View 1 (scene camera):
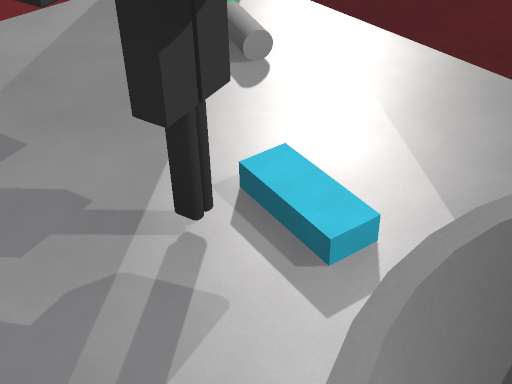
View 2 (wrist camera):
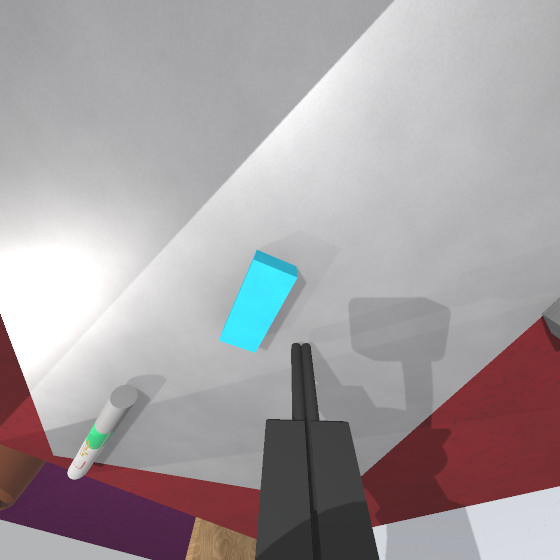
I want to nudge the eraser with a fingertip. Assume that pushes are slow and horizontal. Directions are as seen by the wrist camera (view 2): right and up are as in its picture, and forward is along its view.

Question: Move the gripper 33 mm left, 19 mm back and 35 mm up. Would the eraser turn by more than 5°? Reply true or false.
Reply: true

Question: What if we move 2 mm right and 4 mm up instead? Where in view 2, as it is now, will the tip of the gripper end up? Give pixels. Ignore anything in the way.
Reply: (304, 340)
